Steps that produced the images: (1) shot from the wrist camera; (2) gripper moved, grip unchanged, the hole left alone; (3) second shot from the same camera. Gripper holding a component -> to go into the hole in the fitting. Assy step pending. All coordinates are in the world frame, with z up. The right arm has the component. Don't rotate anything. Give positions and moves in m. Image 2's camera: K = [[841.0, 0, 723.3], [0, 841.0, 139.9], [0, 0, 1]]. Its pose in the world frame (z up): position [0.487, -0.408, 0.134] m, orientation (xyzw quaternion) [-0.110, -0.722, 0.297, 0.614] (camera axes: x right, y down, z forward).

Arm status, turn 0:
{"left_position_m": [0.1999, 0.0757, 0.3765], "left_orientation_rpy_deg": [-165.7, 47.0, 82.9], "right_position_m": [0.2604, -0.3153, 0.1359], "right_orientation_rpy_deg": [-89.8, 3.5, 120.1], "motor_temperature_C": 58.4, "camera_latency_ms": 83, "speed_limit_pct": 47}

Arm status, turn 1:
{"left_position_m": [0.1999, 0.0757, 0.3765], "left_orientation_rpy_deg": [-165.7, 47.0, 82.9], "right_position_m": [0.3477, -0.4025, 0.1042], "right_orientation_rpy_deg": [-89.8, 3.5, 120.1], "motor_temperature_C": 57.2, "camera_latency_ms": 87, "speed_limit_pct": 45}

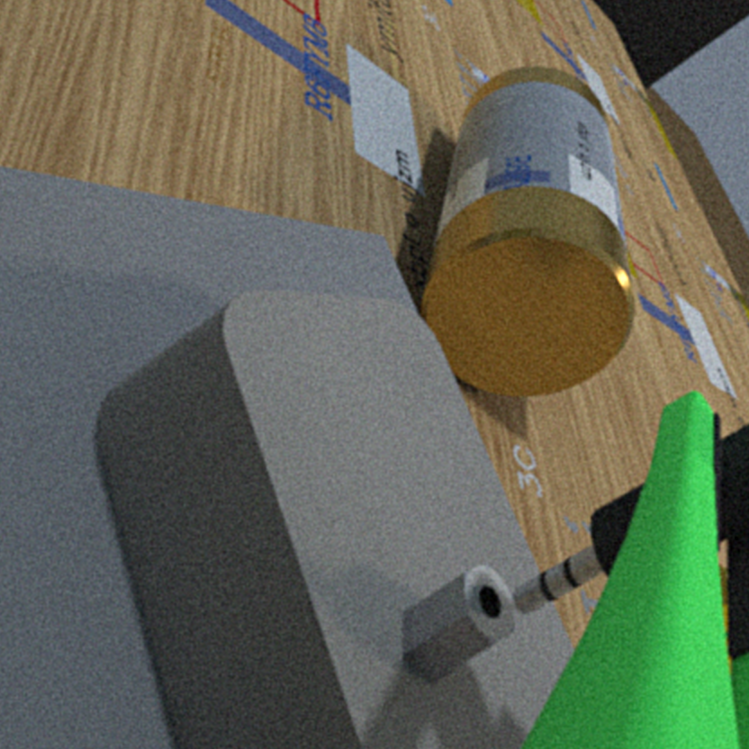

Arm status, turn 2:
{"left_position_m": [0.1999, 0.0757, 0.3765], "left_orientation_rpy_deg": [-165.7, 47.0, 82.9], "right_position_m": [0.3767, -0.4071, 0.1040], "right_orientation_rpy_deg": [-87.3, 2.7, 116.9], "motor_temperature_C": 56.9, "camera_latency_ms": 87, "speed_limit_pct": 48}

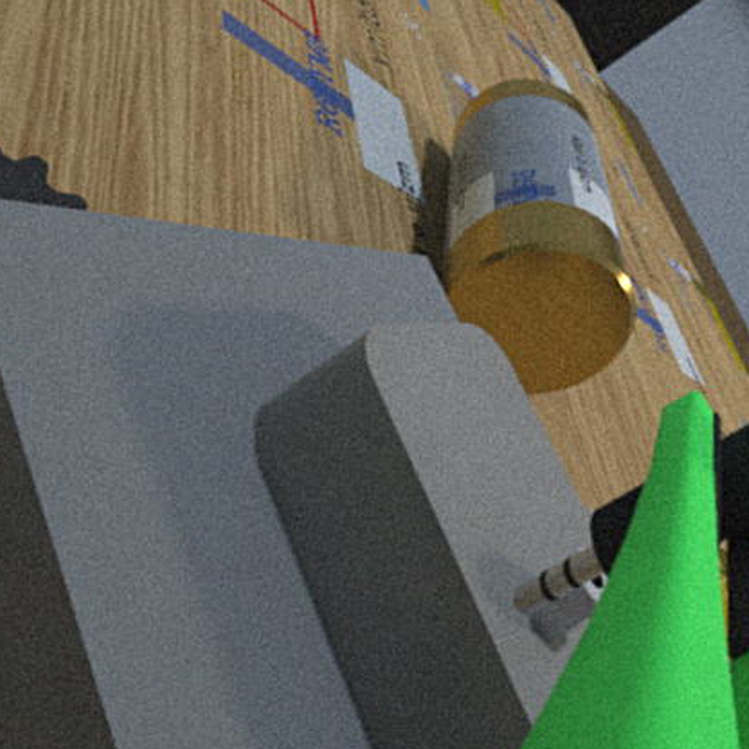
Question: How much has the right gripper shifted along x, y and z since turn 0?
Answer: [0.1163, -0.0918, -0.0319]
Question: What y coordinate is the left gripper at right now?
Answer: 0.0757 m
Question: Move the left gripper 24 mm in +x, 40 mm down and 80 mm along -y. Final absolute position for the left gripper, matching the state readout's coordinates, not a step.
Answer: [0.2239, -0.0043, 0.3365]
